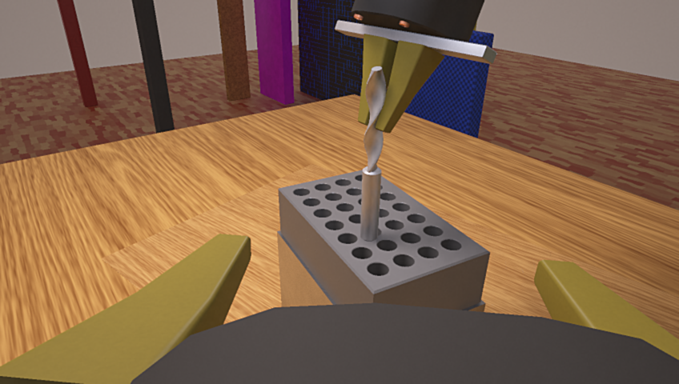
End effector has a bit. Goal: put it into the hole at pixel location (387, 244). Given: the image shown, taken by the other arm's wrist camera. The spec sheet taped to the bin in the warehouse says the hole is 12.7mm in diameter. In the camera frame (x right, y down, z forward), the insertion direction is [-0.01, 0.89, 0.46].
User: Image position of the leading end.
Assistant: (368, 237)

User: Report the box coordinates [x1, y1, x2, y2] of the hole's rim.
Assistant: [376, 239, 397, 250]

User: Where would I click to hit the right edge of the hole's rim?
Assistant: (397, 245)

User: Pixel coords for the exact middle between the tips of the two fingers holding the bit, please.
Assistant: (373, 127)

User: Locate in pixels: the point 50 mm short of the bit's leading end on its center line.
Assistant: (372, 166)

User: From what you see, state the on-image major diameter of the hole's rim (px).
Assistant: 20 px

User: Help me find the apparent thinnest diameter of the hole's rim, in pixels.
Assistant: 11 px

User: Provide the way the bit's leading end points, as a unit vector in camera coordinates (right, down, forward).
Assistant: [-0.01, 0.89, 0.46]

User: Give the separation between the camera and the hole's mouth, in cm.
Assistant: 28.9 cm

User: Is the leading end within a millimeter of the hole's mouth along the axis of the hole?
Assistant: Yes

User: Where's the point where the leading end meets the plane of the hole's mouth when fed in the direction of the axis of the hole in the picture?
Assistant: (368, 237)

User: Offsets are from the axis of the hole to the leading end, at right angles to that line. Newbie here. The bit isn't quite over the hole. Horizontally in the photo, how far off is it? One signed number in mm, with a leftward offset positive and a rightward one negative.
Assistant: +12 mm

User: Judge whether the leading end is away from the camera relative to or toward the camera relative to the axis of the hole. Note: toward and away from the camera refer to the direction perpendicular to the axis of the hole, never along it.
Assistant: Away

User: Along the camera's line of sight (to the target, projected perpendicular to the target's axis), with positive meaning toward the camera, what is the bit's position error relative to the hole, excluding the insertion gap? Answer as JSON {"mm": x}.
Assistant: {"mm": -7}
